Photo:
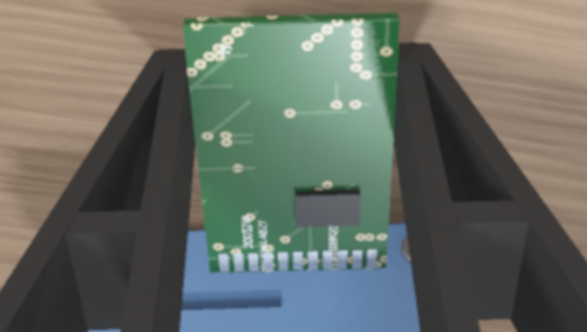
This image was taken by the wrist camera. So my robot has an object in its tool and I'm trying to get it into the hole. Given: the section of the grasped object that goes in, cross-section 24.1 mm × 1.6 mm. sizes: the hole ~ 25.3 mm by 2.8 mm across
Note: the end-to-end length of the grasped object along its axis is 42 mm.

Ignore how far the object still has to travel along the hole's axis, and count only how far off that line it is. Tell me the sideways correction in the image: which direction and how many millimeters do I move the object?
Left, 15 mm
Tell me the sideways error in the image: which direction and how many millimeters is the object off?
Right, 15 mm
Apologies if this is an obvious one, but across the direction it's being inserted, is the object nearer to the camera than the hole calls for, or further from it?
nearer
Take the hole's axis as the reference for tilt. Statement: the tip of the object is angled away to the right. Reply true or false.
false
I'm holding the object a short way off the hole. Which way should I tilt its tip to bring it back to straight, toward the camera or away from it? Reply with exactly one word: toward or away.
away
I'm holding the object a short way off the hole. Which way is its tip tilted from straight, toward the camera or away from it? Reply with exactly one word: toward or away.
toward
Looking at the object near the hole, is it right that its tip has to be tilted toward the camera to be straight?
No
